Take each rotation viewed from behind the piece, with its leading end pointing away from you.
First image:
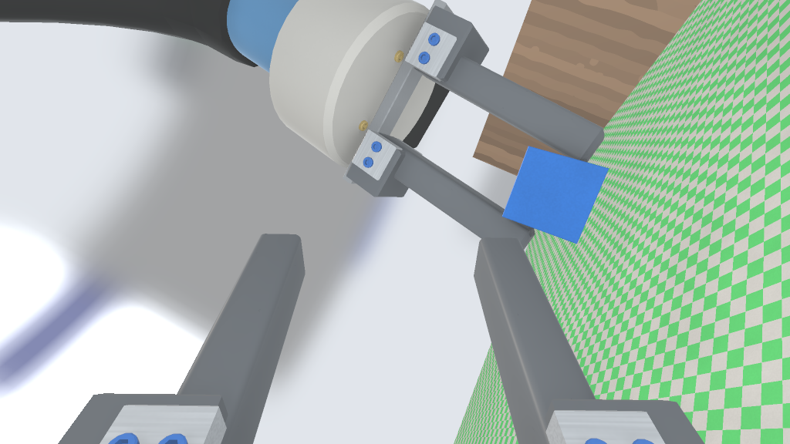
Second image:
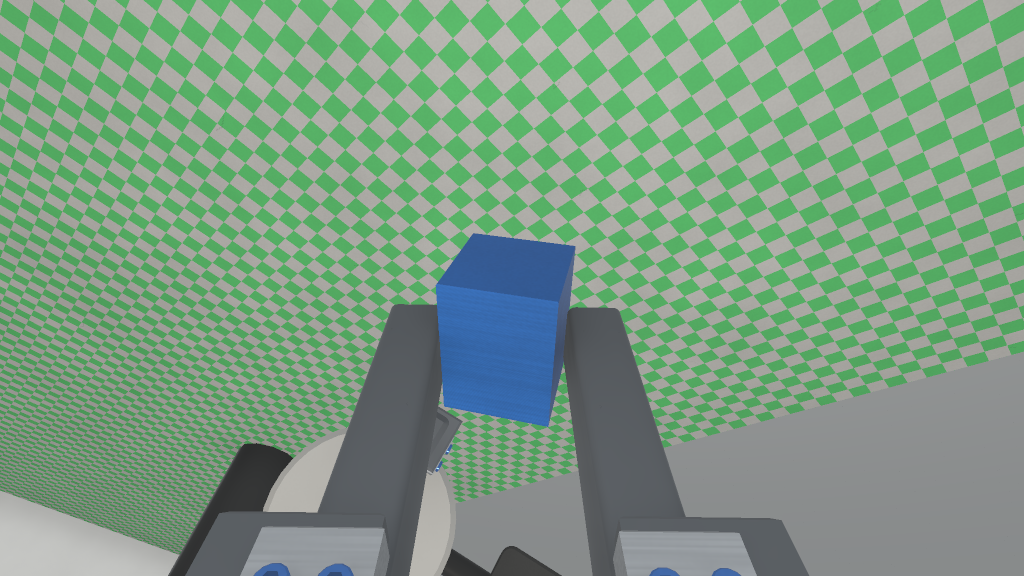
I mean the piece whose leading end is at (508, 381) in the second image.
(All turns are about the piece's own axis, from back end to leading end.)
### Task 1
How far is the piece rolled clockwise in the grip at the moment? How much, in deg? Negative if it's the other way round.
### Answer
14
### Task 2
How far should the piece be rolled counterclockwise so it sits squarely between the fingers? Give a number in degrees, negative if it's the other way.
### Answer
14
